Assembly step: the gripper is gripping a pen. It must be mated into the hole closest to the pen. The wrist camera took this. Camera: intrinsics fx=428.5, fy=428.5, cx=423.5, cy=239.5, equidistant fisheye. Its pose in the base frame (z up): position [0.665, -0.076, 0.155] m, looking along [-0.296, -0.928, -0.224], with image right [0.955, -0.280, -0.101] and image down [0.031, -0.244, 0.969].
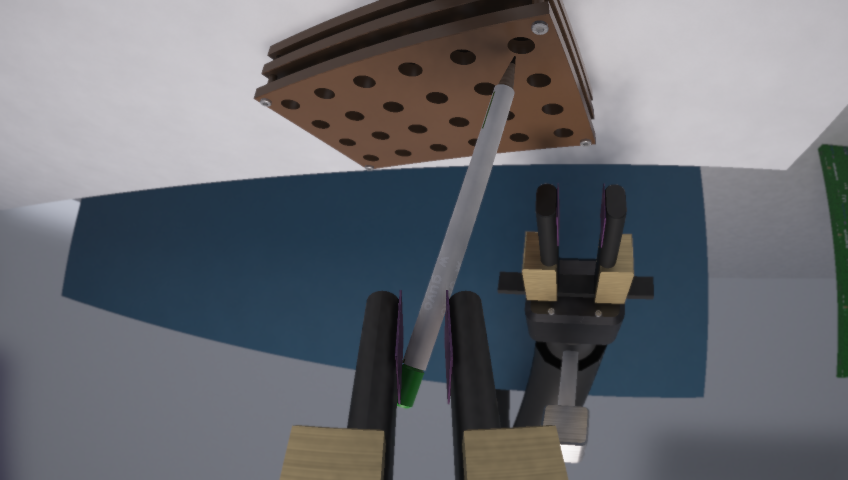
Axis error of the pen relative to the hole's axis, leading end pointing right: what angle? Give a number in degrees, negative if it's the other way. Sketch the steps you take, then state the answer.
Leading end at (514, 56)
50 mm back along its center line: (482, 160)
If it were straight, that would be at (513, 166)
The difference has a component of 31.0 px left
At about 2.77 px/mm, that's 31.0 / 2.77 = 11.2 mm
Its back end leans asin(11.2 / 50) = 13° that way, so its leading end points right
Answer: 13
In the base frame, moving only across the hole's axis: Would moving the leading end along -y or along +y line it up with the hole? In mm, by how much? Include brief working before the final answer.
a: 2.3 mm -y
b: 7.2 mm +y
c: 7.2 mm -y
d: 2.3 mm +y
Move right ≈ 2.7 mm, along [1.00, -0.09, 0.00]
Move farther from the camera ≈ -2.5 mm, along [-0.09, -1.00, 0.00]
y: 2.7 × -0.09 + -2.5 × -1.0 = 2.3 mm
Answer: d
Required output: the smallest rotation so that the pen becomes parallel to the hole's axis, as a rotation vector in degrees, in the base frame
[3, 13, 0]
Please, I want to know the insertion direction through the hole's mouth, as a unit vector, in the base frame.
[0.00, 0.00, -1.00]
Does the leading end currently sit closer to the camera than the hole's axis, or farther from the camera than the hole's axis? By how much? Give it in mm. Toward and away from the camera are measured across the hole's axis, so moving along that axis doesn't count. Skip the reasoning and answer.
farther, 2.5 mm
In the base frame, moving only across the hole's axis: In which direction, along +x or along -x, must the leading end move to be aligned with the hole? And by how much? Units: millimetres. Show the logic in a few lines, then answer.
Move right ≈ 2.7 mm, along [1.00, -0.09, 0.00]
Move farther from the camera ≈ -2.5 mm, along [-0.09, -1.00, 0.00]
x: 2.7 × 1.0 + -2.5 × -0.09 = 2.9 mm
Answer: +x, 2.9 mm
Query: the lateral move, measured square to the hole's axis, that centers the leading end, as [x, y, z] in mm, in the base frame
[2.9, 2.2, 0.0]
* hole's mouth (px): (521, 45)
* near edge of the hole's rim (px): (521, 36)
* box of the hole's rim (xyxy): [507, 36, 535, 54]
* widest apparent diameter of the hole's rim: 28 px
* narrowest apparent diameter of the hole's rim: 17 px
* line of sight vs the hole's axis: 50°
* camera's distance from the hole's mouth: 18.2 cm
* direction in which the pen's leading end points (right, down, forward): [0.32, -0.93, 0.20]
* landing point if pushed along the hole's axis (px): (514, 49)
